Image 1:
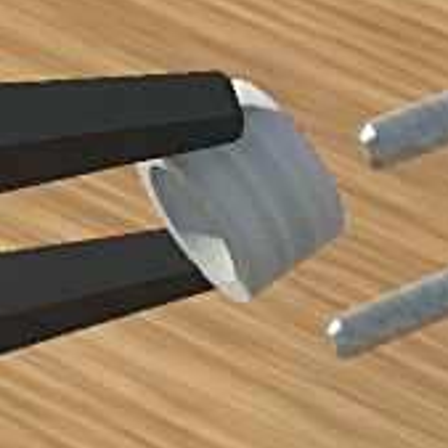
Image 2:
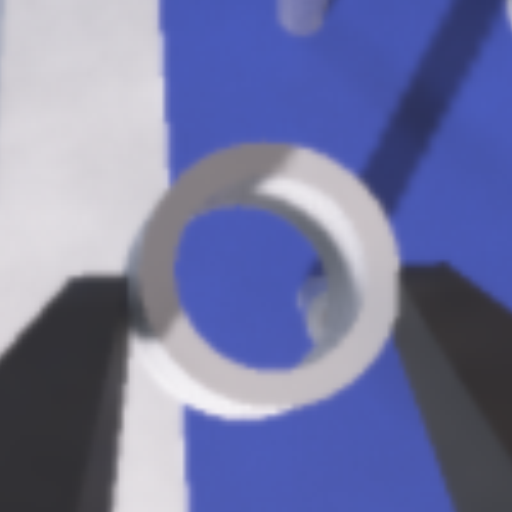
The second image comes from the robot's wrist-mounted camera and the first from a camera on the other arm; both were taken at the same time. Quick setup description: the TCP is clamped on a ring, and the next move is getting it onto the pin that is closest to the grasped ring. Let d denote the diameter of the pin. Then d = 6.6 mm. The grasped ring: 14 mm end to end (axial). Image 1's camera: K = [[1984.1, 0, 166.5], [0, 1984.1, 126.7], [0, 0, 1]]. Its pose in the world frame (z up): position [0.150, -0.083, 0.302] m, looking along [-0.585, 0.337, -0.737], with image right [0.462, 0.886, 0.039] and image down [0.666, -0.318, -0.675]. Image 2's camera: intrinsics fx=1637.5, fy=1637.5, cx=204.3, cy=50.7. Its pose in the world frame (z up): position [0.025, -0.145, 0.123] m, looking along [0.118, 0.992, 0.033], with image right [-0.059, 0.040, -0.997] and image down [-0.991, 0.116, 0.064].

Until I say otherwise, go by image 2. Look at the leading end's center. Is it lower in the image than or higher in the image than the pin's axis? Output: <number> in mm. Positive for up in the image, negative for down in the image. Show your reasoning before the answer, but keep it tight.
Leading end at [241, 293], pin at [340, 321]
Gap along the axis ≈ 14.1 mm
Pushed straight on, it lands at [244, 289]
Its miss has a component of 32.0 px up in the image
Scale that way ≈ 10.05 px/mm
Offset = 32.0 / 10.05 = 3.2 mm
Final answer: 3.2
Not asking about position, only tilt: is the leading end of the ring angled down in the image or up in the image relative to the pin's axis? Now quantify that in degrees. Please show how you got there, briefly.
Leading end at [241, 293]
10 mm back along its center line: [262, 278]
If it were straight, that would be at [239, 297]
The difference has a component of 18.6 px up in the image
At about 11.69 px/mm, that's 18.6 / 11.69 = 1.6 mm
Its tail end leans asin(1.6 / 10) = 9° that way, so its leading end points down in the image
Final answer: Down, 9 degrees
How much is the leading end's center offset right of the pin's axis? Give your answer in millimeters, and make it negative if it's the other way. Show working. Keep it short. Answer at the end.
Leading end at [241, 293], pin at [340, 321]
Gap along the axis ≈ 14.1 mm
Pushed straight on, it lands at [244, 289]
Its miss has a component of 95.8 px left
Scale that way ≈ 9.95 px/mm
Offset = 95.8 / 9.95 = 9.6 mm
Final answer: -9.6
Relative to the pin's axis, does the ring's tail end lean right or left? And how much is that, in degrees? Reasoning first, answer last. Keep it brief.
Leading end at [241, 293]
10 mm back along its center line: [262, 278]
If it were straight, that would be at [239, 297]
The difference has a component of 22.8 px right
At about 11.58 px/mm, that's 22.8 / 11.58 = 2.0 mm
Its tail end leans asin(2.0 / 10) = 12° that way, so its leading end points left
Final answer: Right, 12 degrees
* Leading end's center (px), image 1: [285, 157]
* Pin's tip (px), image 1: [361, 151]
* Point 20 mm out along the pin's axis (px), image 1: [222, 203]
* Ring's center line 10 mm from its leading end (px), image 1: [219, 204]
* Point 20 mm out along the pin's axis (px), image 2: [349, 332]
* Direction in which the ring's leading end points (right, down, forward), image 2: [-0.16, 0.27, 0.95]
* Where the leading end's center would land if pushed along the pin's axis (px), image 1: [386, 120]
